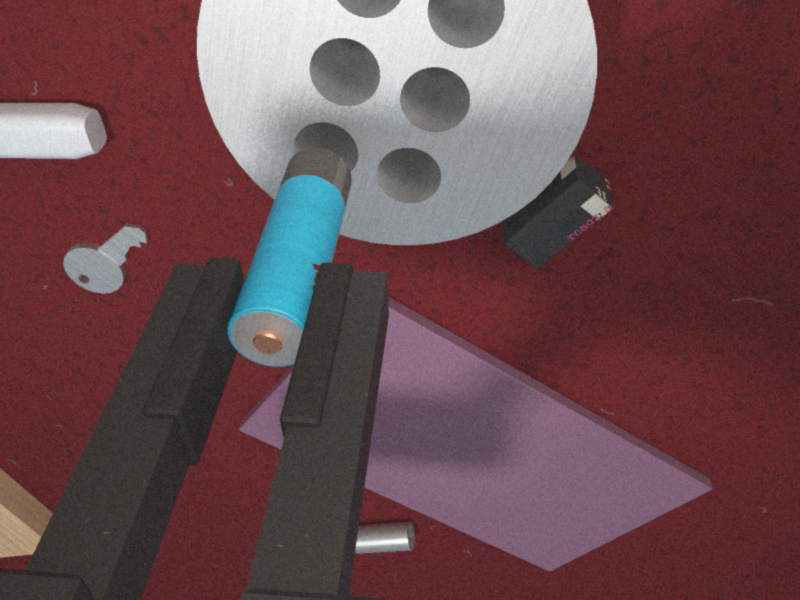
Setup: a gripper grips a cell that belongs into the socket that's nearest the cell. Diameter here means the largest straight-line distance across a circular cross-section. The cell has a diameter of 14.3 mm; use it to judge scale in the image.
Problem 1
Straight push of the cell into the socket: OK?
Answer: Yes. It's lined up and straight, so guide it straight in.
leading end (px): [319, 175]
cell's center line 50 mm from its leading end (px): [268, 339]
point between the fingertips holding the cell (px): [285, 287]
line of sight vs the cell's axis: 35°
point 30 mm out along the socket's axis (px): [300, 230]
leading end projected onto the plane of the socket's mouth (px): [327, 151]
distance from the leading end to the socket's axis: 0.3 mm
